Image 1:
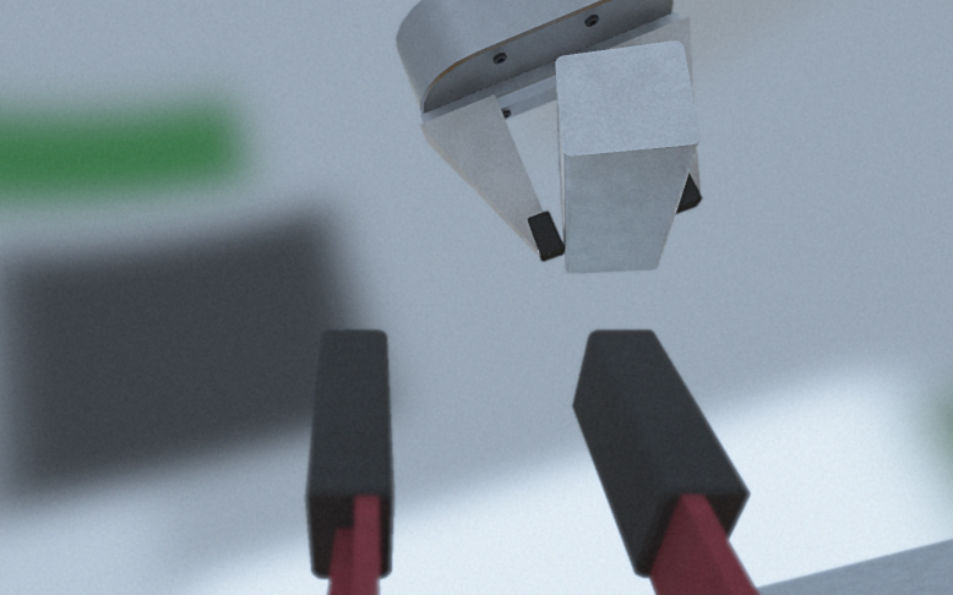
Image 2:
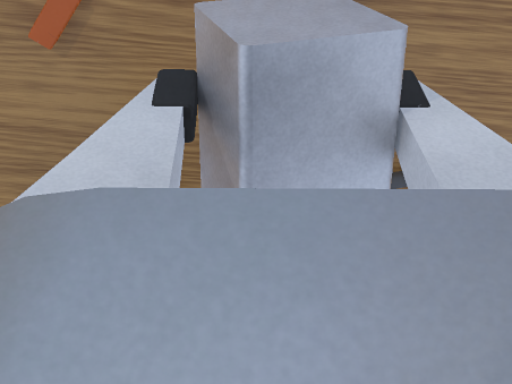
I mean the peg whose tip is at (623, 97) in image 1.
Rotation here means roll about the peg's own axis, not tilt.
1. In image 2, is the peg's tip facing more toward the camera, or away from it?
away

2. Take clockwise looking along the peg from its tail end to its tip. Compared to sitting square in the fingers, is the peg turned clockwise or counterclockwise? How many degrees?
18.3° counterclockwise
